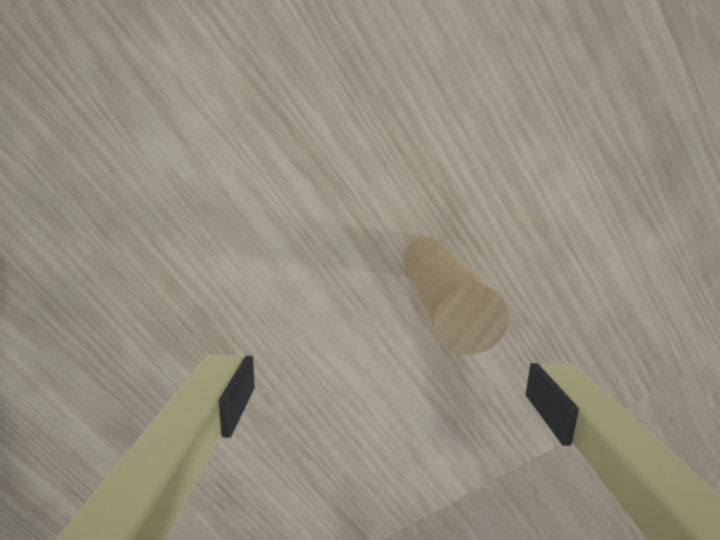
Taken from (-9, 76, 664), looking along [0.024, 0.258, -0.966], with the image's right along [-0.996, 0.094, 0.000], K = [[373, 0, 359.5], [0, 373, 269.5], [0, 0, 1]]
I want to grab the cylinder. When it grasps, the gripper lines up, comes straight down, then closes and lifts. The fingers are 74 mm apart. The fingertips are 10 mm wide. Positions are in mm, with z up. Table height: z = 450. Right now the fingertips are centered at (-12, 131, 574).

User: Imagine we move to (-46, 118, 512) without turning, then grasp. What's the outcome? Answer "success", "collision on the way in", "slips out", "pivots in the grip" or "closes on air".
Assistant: slips out

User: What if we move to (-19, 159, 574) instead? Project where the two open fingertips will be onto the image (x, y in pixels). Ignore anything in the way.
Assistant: (292, 456) and (546, 462)

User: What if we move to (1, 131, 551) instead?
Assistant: (235, 338) and (457, 344)

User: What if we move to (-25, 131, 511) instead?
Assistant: (324, 293) and (494, 297)

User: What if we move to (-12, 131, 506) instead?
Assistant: (296, 292) and (461, 296)

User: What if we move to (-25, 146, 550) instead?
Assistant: (318, 372) and (534, 378)

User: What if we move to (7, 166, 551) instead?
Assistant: (235, 431) and (444, 436)

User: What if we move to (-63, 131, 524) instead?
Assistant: (414, 295) and (600, 300)
